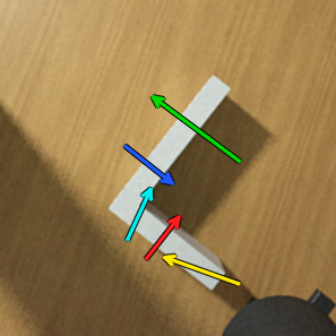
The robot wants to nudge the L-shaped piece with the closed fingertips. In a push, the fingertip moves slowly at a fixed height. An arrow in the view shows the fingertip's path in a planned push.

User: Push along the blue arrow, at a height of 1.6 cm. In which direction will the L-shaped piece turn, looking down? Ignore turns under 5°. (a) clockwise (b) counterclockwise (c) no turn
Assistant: c
